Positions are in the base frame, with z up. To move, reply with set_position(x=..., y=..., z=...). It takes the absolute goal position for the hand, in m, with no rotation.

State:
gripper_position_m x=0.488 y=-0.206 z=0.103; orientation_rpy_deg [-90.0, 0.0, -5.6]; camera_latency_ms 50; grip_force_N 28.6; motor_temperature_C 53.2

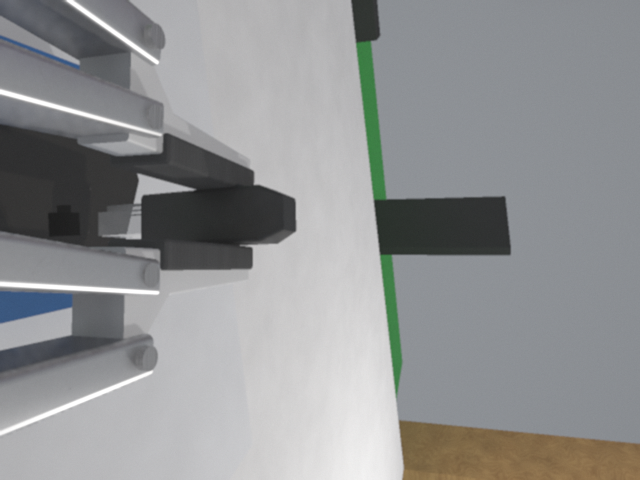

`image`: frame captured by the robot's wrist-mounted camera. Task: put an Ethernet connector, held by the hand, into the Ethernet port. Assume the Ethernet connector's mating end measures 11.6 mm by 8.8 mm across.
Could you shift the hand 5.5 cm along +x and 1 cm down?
set_position(x=0.543, y=-0.206, z=0.093)

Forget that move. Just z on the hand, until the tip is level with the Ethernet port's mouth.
set_position(x=0.488, y=-0.206, z=0.086)
